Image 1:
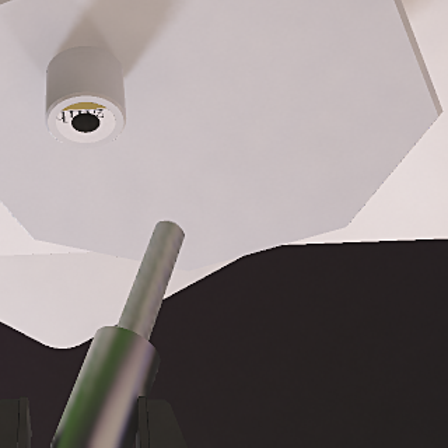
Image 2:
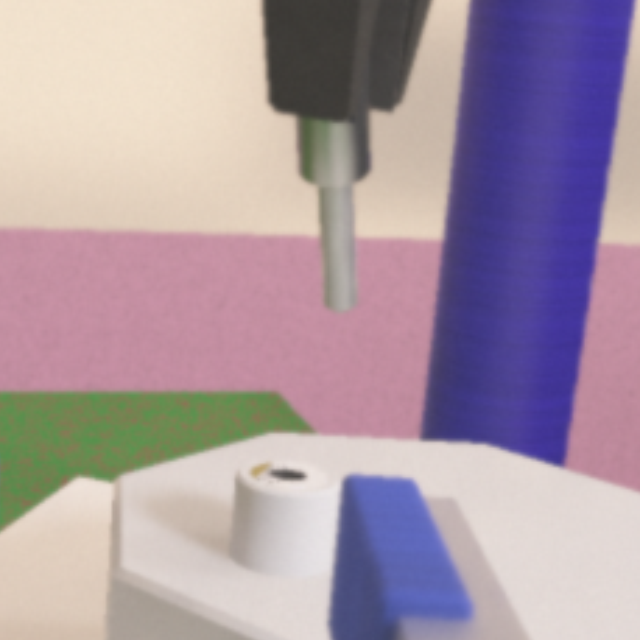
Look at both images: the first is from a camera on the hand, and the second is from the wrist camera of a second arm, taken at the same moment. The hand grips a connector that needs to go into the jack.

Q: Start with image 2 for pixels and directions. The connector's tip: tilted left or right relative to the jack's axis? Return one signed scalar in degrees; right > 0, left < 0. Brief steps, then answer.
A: Tip at (340, 305)
20 mm back along its center line: (334, 152)
If it were straight, that would be at (358, 133)
The difference has a component of 22.7 px left
At about 9.02 px/mm, that's 22.7 / 9.02 = 2.5 mm
Its rear end leans asin(2.5 / 20) = 7° that way, so its tip points right
Answer: 7

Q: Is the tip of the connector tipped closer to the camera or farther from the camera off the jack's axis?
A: Farther

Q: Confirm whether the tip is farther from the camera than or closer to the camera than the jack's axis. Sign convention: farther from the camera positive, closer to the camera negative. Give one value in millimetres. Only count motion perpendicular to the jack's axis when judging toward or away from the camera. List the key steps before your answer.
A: Image 2: tip at (340, 305), jack at (288, 475)
Image 1: tip at (171, 227), jack at (85, 122)
Let g be the gap along the axis, d the offset away from image 2's camera, and s the offset to the right in image 2
s ≈ 4.1 mm
In image 2 it looks 20.2 mm out along the axis: 0.95 g + 0.33 d = 20.2
In image 1 it looks 11.0 mm across the axis (right is positive): 0.95 d + 0.3 s = 11.0
Solving: g = 17.7 mm, d = 10.3 mm
Answer: 10.3
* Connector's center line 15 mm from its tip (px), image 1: (135, 326)
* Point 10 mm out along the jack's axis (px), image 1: (86, 176)
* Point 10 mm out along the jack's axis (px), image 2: (296, 391)
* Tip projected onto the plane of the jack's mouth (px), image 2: (325, 451)
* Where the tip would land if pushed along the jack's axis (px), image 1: (160, 125)

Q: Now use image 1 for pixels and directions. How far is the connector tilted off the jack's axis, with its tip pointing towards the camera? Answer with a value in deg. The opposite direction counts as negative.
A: -2

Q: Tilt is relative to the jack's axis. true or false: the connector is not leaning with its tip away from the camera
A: false

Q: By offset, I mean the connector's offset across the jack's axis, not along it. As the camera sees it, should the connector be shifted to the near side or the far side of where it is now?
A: the near side
